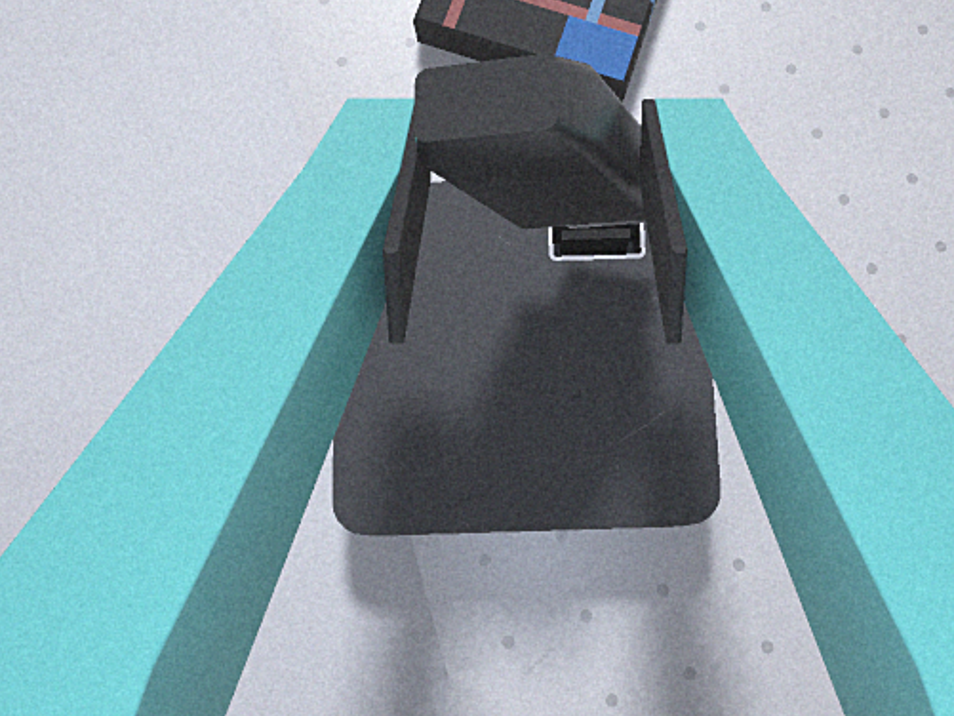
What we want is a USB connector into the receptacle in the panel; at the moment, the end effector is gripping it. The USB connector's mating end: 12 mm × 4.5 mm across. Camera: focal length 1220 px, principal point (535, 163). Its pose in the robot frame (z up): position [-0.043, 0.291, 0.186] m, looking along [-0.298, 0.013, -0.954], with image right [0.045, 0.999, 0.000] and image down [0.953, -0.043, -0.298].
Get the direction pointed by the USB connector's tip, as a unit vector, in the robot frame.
[-0.01, 0.32, -0.95]
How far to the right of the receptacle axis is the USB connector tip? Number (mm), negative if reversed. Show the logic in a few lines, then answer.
Tip at (612, 208), receptacle at (596, 238)
Gap along the axis ≈ 12.0 mm
Pushed straight in, it lands at (607, 231)
Its miss has a component of 11.1 px to the right
Scale that way ≈ 7.16 px/mm
Offset = 11.1 / 7.16 = 1.6 mm
Answer: 1.6
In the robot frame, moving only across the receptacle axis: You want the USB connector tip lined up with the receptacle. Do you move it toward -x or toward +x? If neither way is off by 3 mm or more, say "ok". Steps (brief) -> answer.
Move to the right ≈ -1.6 mm, along [0.04, 1.00, 0.00]
Move toward the bottom of the picture ≈ 1.0 mm, along [1.00, -0.04, 0.00]
x: -1.6 × 0.04 + 1.0 × 1.0 = 0.9 mm
Answer: ok
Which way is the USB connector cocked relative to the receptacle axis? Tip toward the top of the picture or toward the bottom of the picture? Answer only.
Up
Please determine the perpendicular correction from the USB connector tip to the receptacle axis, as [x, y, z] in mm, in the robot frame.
[1.0, -1.6, 0.0]
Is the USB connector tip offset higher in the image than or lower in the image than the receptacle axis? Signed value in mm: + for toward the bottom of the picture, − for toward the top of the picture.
-1.0
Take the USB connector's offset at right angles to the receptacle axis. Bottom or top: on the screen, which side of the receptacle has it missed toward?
top
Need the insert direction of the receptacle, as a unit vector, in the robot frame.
[0.00, 0.00, -1.00]
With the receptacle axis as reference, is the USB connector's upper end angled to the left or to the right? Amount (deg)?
Left, 18°
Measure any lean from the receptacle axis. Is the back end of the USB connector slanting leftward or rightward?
It slants leftward.
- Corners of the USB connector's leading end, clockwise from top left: (568, 195), (657, 188), (658, 222), (568, 229)
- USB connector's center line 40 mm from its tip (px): (510, 120)
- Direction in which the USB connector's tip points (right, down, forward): [0.32, 0.26, 0.91]
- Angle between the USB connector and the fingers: 46°
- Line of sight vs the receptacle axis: 14°
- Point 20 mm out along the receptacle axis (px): (604, 200)
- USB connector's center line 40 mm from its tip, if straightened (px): (637, 102)
